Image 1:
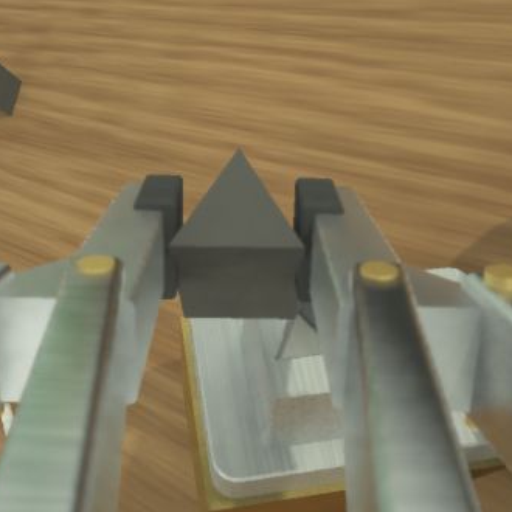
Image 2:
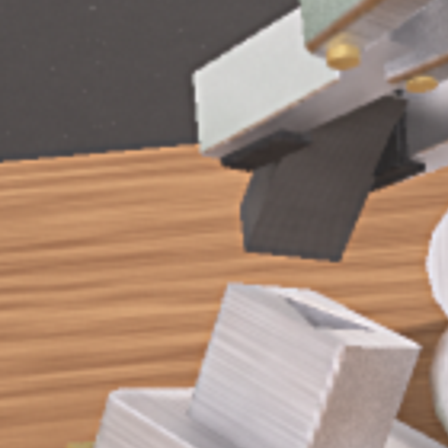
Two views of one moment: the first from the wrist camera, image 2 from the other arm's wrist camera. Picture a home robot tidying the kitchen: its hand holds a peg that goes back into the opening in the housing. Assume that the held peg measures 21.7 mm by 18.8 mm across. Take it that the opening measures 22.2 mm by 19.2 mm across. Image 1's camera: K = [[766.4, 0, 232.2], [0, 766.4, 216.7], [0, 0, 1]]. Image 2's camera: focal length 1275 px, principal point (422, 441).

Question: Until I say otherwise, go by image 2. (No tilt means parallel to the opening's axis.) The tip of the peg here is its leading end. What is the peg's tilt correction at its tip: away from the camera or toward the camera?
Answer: The tip needs 9° toward the camera.

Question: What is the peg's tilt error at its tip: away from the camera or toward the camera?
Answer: The tip is off by 9° away from the camera.

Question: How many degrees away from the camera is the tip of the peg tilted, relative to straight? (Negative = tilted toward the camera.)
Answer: 9°

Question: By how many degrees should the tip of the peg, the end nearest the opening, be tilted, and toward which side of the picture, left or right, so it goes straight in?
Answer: 4° to the right

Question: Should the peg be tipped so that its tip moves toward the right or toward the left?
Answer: Its tip should move toward the right.

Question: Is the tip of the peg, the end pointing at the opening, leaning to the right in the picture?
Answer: No

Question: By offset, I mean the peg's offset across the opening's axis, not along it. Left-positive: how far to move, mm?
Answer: -13 mm

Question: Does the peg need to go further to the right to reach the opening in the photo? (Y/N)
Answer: Y

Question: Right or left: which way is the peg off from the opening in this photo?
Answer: It's off to the left.

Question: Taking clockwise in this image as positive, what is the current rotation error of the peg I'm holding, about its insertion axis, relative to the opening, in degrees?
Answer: +11°

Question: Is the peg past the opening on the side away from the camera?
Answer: No

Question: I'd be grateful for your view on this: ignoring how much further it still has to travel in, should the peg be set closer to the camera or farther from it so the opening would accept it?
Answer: farther
